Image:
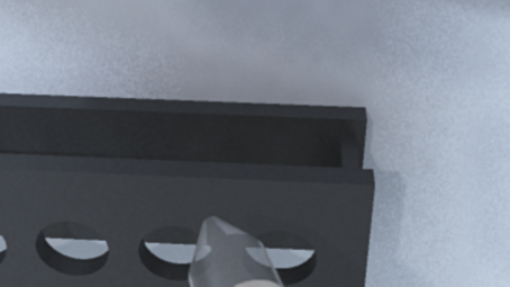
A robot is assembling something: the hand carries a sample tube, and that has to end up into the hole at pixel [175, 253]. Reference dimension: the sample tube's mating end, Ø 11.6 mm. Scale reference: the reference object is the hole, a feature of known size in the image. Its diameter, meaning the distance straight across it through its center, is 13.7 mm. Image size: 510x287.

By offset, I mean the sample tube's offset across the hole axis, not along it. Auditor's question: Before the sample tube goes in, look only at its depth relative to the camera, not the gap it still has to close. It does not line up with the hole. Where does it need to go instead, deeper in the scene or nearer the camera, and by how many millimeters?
Deeper in the scene, 22.5 mm
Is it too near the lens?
Yes
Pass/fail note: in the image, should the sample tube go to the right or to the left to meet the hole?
To the left
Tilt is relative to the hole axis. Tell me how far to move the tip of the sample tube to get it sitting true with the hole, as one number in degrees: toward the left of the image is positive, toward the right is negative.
-19°
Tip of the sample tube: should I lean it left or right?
Right.
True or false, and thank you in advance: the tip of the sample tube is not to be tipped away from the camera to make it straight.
True
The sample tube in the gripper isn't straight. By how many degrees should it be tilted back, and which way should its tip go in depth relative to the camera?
12°, tip toward the camera
